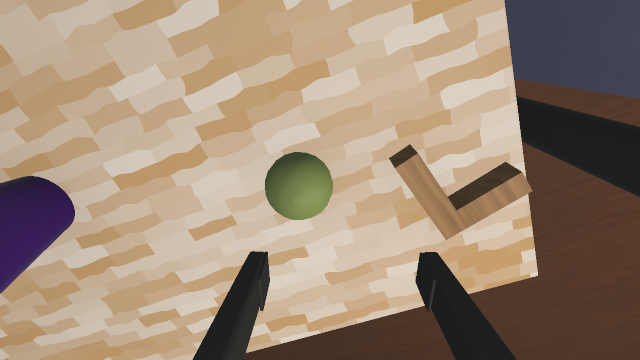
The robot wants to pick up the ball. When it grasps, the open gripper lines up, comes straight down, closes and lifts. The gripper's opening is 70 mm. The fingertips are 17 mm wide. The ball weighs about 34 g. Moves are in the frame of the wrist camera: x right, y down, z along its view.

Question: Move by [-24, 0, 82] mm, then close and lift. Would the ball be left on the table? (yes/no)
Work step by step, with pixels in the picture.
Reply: Open fingertips: [254, 235] and [349, 235]
Their height above the table: 30 mm
Way in: clear.
Between the pads: nothing. They close 6 mm to the side of it.
Answer: yes
